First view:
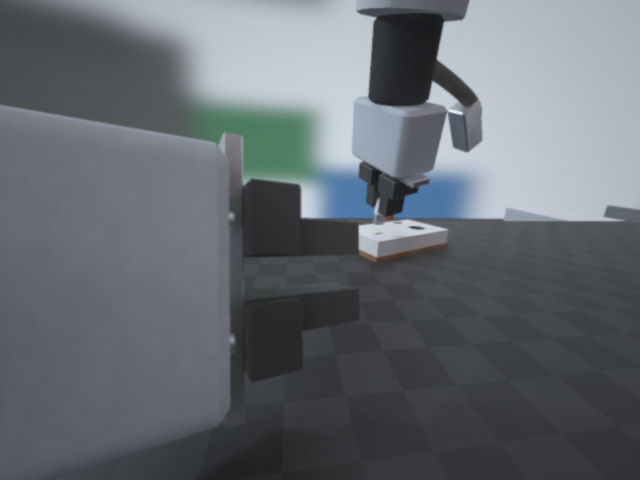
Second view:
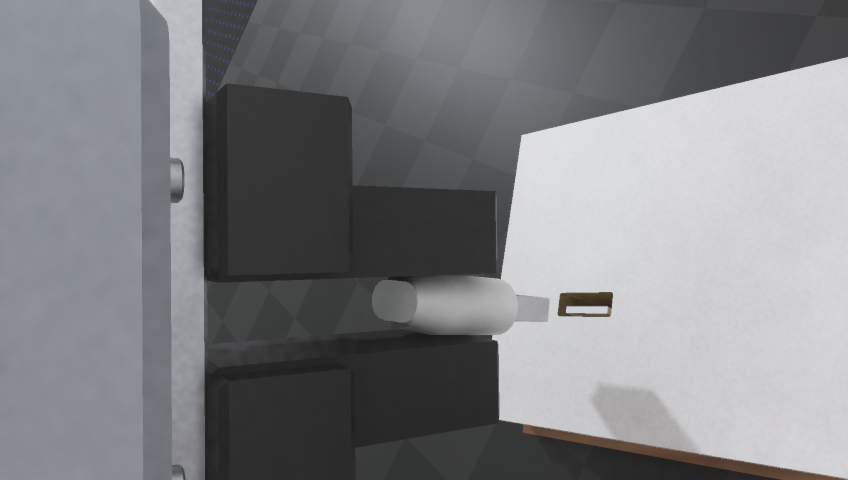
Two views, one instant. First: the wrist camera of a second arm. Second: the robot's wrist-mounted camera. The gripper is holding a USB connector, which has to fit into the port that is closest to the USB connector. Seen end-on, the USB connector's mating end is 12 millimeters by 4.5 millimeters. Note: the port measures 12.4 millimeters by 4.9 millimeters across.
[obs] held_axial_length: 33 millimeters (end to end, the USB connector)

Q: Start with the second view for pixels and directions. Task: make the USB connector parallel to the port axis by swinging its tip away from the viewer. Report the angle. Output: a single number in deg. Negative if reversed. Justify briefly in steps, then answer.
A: Tip at (523, 307)
30 mm back along its center line: (409, 301)
If it were straight, that would be at (408, 265)
The difference has a component of 11.8 px toward the viewer
At about 3.93 px/mm, that's 11.8 / 3.93 = 3.0 mm
Its rear end leans asin(3.0 / 30) = 6° that way, so its tip points away from the viewer
=> -6
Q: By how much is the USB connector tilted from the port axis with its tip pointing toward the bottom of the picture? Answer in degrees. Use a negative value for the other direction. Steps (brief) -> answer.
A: Tip at (523, 307)
30 mm back along its center line: (409, 301)
If it were straight, that would be at (408, 265)
The difference has a component of 32.8 px toward the bottom of the picture
At about 6.22 px/mm, that's 32.8 / 6.22 = 5.3 mm
Its rear end leans asin(5.3 / 30) = 10° that way, so its tip points toward the top of the picture
=> -10
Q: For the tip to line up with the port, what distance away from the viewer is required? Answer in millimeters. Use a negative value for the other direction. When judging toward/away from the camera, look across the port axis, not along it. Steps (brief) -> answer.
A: The second view: tip at (523, 307), port at (584, 304)
The first view: tip at (378, 224), port at (378, 233)
Let g be the gap along the axis, d the offset away from the second view's camera, and s the offset downward in the second view
s ≈ 4.7 mm
In the second view it looks 10.3 mm out along the axis: 0.59 g + 0.81 d - 0.02 s = 10.3
In the first view it looks 10.1 mm out along the axis: 0.97 g - 0.11 d - 0.22 s = 10.1
Solving: g = 11.9 mm, d = 4.1 mm
=> -4.1
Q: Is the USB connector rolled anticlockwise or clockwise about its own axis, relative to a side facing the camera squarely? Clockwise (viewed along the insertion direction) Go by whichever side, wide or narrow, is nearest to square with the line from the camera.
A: clockwise
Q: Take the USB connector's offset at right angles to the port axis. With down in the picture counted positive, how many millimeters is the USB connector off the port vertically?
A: 4.7 mm
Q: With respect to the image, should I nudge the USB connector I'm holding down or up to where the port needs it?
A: up
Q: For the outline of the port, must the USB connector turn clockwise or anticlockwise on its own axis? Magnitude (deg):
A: anticlockwise, 5°
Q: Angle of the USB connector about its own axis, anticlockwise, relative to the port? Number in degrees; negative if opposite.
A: -5
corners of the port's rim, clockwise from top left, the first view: (373, 233), (381, 232), (384, 233), (375, 234)
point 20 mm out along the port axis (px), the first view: (380, 216)
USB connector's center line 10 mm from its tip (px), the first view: (380, 215)
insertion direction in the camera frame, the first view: [-0.03, 0.95, 0.30]
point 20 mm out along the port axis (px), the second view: (521, 278)
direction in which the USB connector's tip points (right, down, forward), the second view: [0.71, 0.10, 0.70]
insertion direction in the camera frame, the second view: [0.72, 0.29, 0.63]
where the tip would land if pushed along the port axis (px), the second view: (560, 320)
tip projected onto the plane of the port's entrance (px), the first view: (377, 234)
